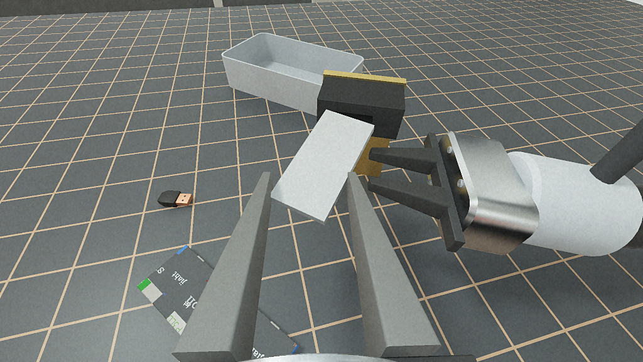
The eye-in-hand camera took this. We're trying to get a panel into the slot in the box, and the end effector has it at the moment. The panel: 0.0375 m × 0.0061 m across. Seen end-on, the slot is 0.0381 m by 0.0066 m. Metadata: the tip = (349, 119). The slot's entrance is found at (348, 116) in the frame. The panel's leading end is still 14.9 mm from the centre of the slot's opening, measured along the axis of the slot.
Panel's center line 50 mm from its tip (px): (318, 173)
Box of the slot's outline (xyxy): [324, 109, 373, 123]
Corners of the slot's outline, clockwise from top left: (324, 109), (373, 116), (371, 123), (324, 117)
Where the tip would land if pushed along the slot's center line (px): (351, 108)
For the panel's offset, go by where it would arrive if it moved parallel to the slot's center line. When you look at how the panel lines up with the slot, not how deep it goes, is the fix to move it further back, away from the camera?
Yes
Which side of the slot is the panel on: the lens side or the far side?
the lens side
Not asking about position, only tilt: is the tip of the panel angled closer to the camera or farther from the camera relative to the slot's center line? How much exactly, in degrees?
Closer, 13°
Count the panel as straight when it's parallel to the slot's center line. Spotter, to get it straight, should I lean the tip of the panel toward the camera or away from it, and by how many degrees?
Away from the camera, 13°
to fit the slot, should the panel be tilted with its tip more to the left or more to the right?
left
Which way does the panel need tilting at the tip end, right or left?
Left
